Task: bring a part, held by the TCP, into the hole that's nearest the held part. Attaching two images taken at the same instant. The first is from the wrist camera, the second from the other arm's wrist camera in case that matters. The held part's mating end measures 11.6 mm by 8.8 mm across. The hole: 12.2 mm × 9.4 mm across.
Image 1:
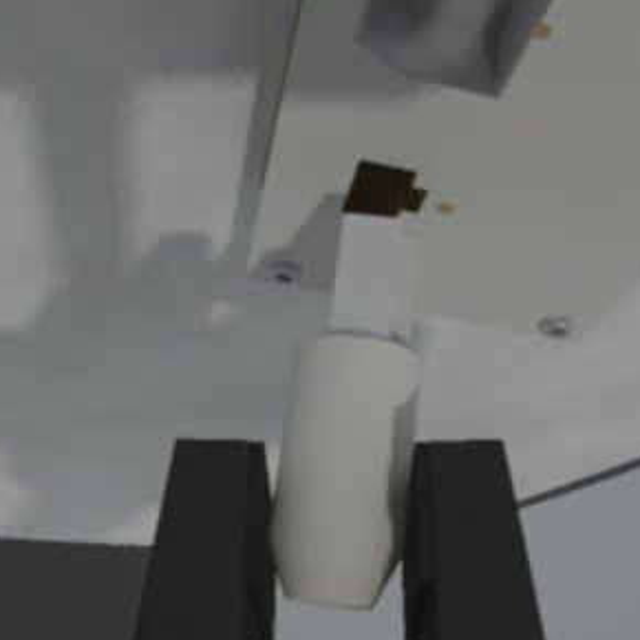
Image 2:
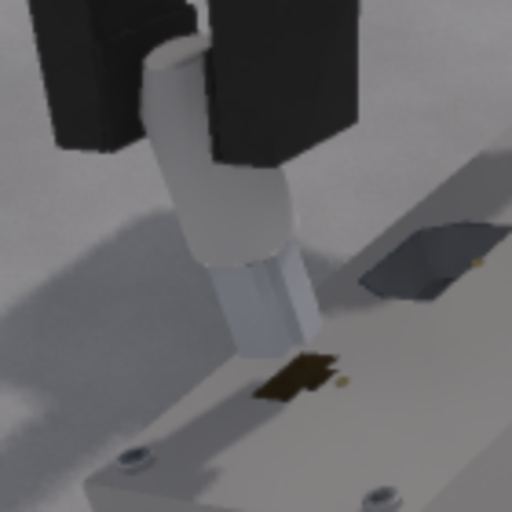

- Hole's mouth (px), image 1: (378, 192)
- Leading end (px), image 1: (372, 238)
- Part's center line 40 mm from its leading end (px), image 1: (332, 578)
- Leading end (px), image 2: (281, 336)
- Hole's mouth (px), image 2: (295, 376)
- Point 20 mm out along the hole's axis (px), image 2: (252, 248)
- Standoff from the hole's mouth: 7 mm
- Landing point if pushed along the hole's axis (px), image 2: (294, 377)
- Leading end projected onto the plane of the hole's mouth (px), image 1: (378, 193)

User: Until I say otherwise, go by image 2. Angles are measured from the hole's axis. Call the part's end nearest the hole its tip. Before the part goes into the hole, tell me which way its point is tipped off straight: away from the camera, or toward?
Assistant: Away

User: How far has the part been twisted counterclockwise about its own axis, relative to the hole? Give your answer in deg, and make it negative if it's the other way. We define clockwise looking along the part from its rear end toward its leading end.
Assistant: 10

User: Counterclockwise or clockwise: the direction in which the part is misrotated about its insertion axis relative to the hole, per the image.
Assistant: counterclockwise

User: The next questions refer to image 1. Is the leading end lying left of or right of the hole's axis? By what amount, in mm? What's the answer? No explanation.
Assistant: 0 mm
